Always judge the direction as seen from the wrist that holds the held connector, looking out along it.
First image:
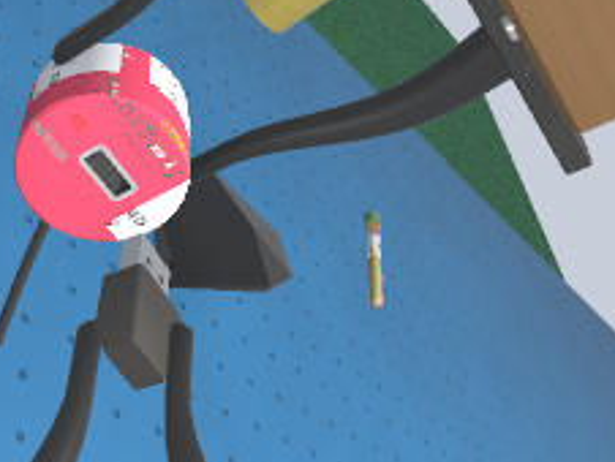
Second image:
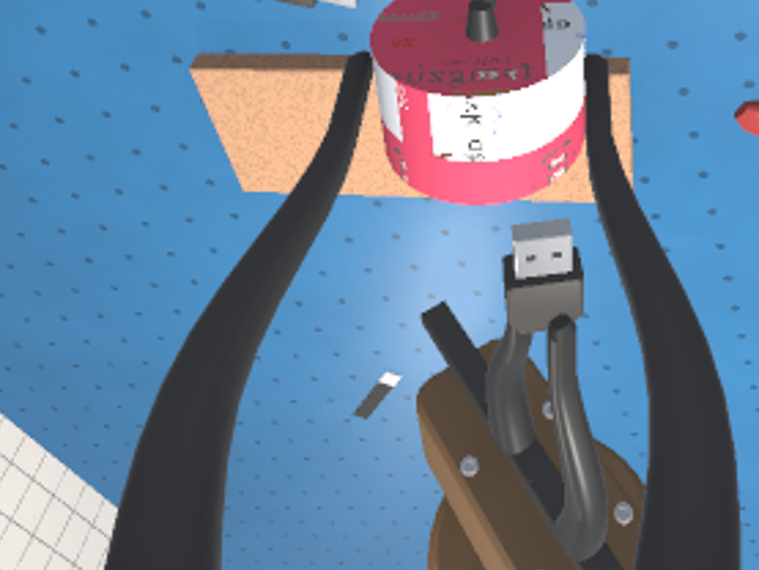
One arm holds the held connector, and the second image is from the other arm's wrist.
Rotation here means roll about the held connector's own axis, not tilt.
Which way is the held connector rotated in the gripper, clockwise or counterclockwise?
counterclockwise
